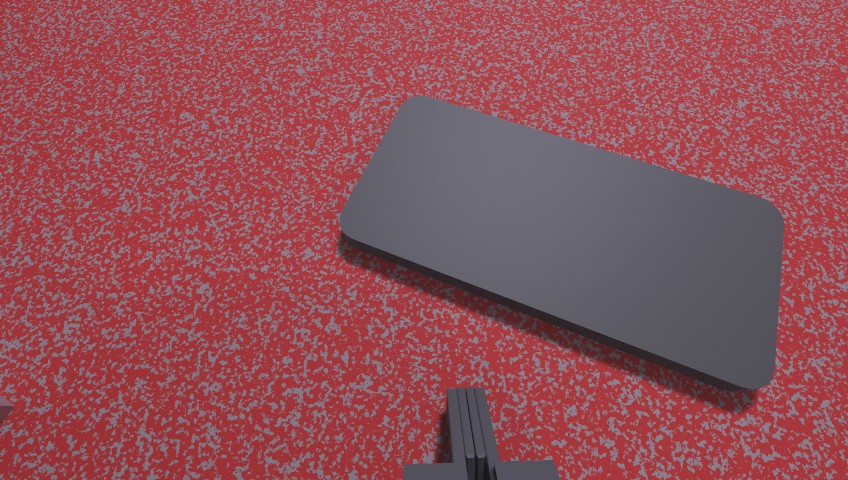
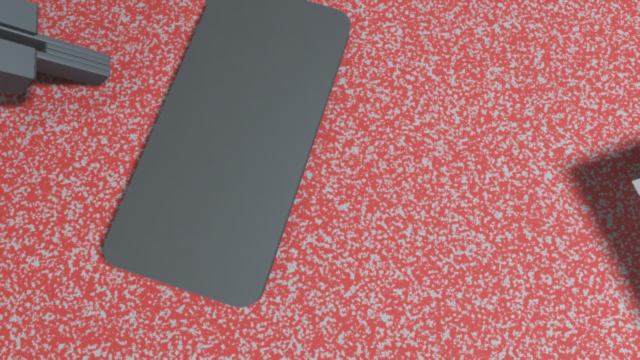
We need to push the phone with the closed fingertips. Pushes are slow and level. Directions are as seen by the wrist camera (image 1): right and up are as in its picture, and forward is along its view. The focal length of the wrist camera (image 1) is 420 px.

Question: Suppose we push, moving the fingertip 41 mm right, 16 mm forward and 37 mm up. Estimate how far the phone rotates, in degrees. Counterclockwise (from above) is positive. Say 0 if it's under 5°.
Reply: 17

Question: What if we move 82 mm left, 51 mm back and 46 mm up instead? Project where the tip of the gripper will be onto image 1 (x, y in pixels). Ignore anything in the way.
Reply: (16, 250)

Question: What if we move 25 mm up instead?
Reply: (465, 319)

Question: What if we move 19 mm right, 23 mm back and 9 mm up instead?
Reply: (553, 402)

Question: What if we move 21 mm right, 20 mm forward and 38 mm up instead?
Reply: (519, 270)

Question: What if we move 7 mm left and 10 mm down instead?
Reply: (439, 438)
